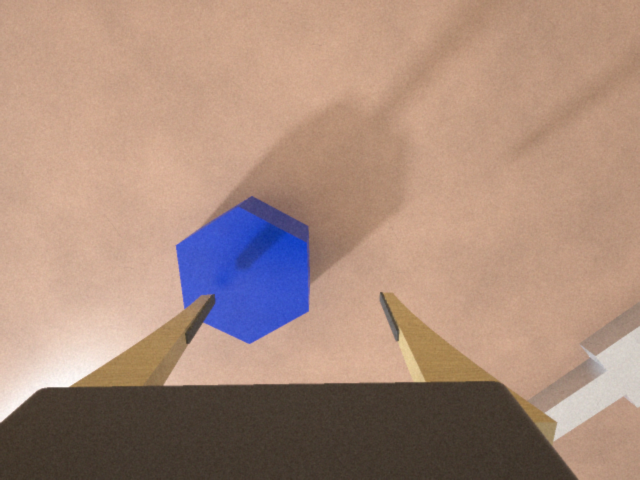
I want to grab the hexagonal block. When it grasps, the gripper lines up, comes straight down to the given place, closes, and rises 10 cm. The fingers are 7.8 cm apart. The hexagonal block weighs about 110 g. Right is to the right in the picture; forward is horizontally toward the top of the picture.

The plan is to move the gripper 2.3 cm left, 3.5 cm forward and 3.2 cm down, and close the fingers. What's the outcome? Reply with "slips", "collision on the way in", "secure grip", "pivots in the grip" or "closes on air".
slips
